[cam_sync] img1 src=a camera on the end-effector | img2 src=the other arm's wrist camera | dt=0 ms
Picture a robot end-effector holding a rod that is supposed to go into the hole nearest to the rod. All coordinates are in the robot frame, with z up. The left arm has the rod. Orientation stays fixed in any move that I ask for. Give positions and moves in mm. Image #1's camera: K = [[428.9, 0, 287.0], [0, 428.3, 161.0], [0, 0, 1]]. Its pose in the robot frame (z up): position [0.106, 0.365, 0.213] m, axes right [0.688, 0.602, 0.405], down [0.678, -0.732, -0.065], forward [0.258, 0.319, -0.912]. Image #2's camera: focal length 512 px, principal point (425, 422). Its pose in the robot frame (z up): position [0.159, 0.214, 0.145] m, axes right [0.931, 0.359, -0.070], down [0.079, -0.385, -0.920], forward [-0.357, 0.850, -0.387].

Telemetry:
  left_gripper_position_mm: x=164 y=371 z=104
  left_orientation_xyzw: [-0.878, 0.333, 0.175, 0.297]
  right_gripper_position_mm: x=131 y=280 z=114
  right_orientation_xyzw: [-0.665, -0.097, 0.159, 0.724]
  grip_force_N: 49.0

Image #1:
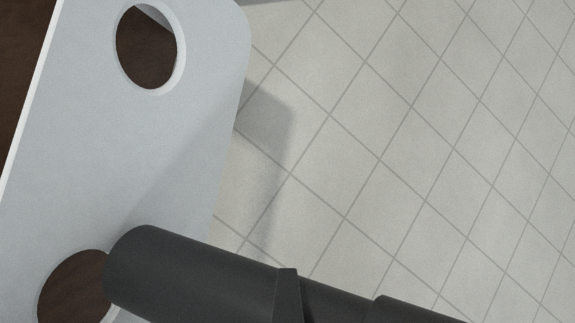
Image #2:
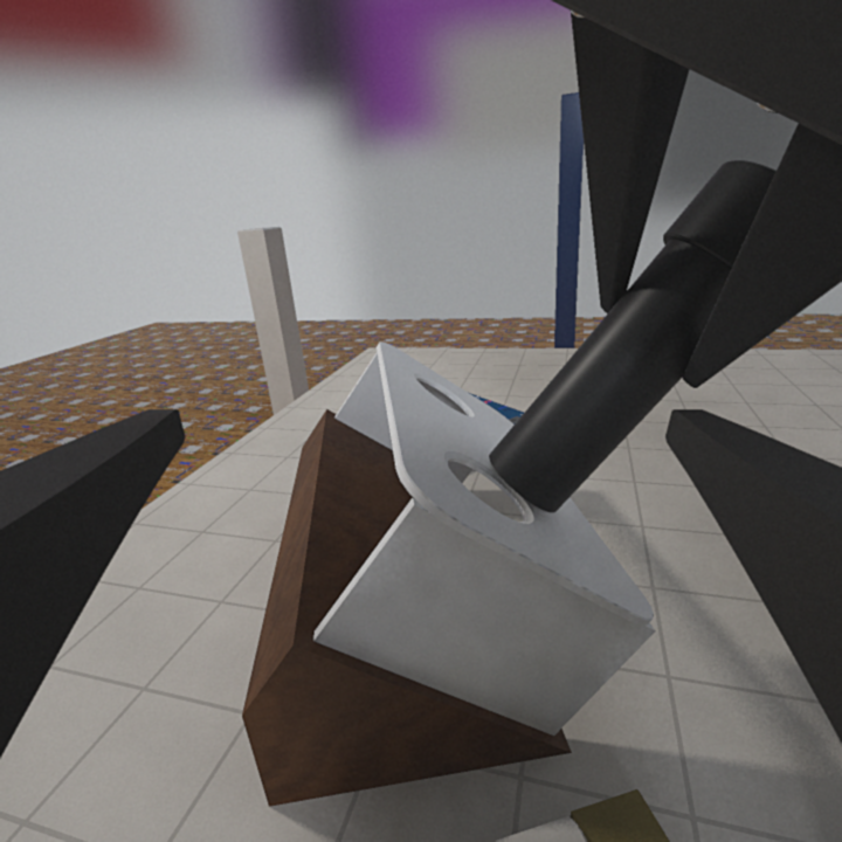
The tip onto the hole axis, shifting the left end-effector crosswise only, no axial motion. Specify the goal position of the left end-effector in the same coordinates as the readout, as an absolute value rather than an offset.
x=159 y=357 z=113

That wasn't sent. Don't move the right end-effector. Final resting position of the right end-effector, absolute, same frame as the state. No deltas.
x=131 y=280 z=114
